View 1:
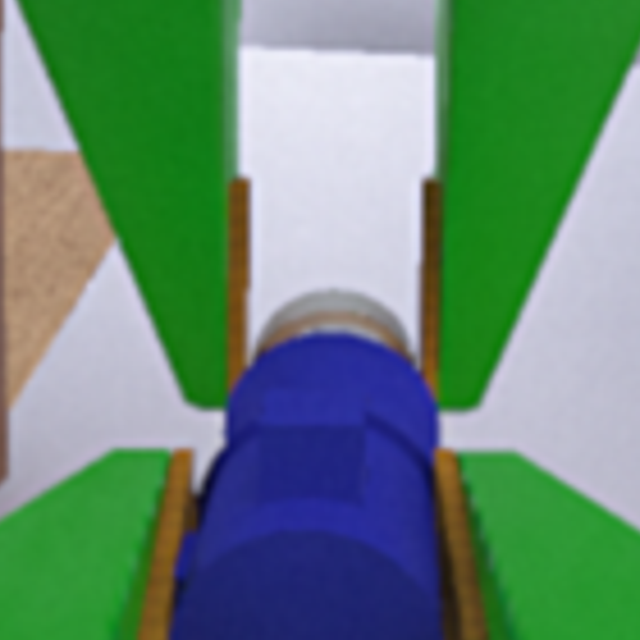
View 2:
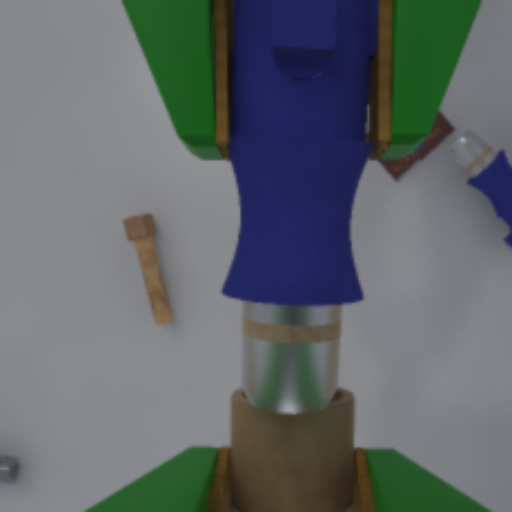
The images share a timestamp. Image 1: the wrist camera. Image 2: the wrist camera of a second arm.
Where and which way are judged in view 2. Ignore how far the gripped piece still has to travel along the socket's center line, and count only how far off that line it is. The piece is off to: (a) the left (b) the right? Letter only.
a
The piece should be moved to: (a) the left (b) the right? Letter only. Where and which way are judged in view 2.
b
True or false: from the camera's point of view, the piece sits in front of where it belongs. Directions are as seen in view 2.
True
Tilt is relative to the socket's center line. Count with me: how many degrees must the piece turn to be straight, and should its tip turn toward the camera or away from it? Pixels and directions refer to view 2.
4 degrees, toward the camera.
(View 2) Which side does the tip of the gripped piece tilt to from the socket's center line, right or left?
left
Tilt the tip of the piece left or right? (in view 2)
Right
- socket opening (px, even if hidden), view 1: (331, 452)
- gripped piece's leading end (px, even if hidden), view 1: (337, 383)
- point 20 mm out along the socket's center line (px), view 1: (328, 548)
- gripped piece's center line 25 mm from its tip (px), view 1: (326, 477)
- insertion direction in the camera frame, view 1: [0.01, -0.34, 0.94]
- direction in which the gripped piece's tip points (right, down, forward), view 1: [0.04, -0.27, 0.96]
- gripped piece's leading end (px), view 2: (288, 401)
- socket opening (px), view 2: (292, 393)
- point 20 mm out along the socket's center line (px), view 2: (294, 260)
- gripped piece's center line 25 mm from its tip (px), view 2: (295, 219)
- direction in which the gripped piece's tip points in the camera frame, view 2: [-0.04, 0.96, 0.26]
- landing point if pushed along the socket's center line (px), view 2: (288, 405)
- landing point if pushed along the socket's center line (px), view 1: (338, 381)
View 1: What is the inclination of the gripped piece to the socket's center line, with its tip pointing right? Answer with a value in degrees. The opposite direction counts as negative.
2
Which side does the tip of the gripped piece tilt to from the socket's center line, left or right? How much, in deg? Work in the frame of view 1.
2 degrees right
